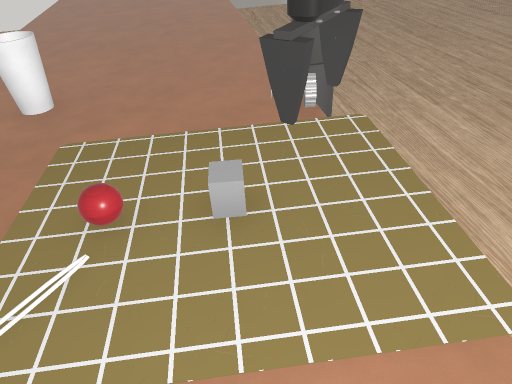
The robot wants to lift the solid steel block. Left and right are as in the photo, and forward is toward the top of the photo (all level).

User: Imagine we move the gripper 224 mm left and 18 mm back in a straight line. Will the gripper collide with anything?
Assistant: No
